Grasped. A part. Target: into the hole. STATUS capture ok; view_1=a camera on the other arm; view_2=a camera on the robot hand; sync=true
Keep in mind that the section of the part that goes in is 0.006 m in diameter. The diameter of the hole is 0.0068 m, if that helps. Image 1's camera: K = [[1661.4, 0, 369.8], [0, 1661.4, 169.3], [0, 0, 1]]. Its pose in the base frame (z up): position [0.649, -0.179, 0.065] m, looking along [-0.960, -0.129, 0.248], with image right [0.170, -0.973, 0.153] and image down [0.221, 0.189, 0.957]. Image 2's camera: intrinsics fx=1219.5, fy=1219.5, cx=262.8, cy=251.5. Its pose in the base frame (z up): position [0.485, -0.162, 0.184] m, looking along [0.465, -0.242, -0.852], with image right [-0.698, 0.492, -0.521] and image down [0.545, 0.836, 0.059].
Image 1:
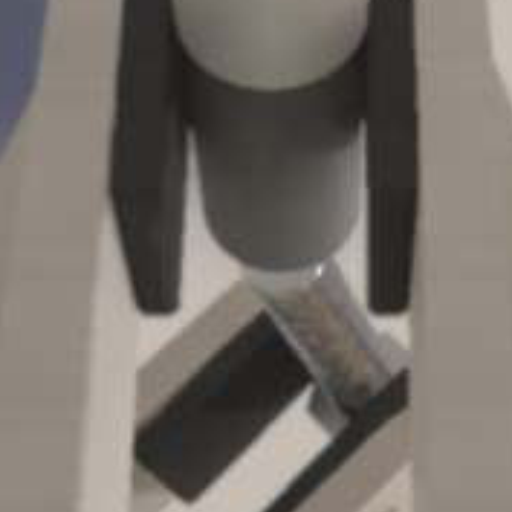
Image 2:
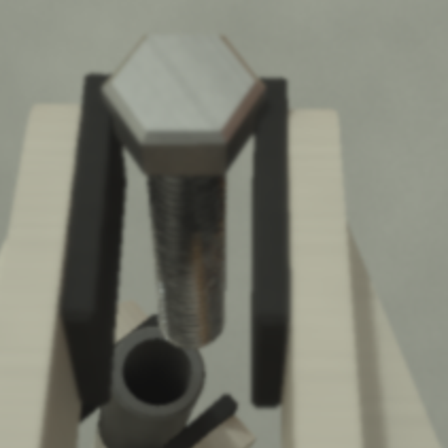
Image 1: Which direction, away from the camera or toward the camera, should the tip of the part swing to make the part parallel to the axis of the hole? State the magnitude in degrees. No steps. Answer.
away, 1°

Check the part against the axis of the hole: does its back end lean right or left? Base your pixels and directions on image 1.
right

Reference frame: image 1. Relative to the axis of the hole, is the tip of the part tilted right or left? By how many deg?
left, 13°

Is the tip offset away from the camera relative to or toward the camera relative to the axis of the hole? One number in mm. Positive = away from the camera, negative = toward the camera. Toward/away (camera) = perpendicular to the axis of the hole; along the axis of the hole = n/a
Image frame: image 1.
2

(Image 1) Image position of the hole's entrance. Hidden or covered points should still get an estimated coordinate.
(281, 204)

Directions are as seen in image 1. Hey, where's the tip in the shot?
(281, 255)

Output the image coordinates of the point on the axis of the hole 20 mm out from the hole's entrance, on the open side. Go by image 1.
(288, 333)

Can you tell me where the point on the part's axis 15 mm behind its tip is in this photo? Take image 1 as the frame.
(332, 334)

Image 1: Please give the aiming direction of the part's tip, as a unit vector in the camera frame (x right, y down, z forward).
[-0.21, -0.44, -0.87]

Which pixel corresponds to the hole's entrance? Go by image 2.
(157, 371)

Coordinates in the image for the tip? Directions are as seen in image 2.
(192, 321)

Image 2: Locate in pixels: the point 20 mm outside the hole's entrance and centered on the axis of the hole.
(180, 303)

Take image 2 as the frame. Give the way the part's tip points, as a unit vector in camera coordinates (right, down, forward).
[-0.03, 0.54, 0.84]

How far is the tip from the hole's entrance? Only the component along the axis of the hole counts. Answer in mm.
12 mm

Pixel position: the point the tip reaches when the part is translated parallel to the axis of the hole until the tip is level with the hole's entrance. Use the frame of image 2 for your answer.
(177, 359)

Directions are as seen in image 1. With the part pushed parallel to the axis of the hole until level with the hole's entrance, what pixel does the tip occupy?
(276, 170)
